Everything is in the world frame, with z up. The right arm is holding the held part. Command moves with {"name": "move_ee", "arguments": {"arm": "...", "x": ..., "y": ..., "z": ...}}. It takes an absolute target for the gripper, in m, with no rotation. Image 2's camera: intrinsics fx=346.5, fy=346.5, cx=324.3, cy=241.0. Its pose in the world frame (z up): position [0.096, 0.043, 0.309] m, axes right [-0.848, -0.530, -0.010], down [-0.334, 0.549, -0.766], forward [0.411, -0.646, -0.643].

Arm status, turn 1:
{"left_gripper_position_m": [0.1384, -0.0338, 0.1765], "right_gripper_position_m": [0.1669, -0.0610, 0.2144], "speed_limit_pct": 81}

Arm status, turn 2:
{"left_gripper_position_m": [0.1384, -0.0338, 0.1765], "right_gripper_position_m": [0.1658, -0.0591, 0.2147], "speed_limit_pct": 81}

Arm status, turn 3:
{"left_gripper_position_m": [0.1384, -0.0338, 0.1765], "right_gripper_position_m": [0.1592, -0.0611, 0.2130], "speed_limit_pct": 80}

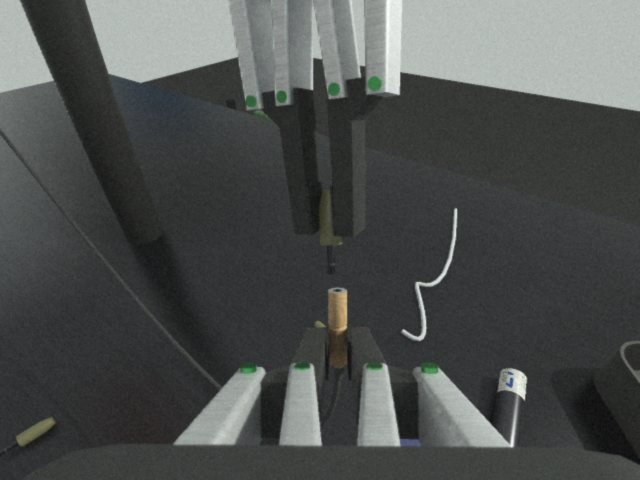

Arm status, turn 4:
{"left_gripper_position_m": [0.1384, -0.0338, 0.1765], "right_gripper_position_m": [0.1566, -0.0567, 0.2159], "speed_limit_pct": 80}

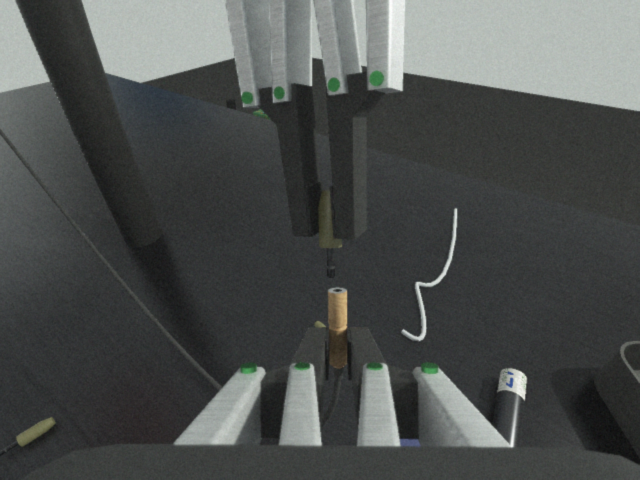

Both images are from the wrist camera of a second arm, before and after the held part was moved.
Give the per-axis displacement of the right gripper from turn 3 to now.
[-0.0026, 0.0044, 0.0029]

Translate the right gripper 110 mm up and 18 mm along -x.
{"name": "move_ee", "arguments": {"arm": "right", "x": 0.1386, "y": -0.0567, "z": 0.3259}}
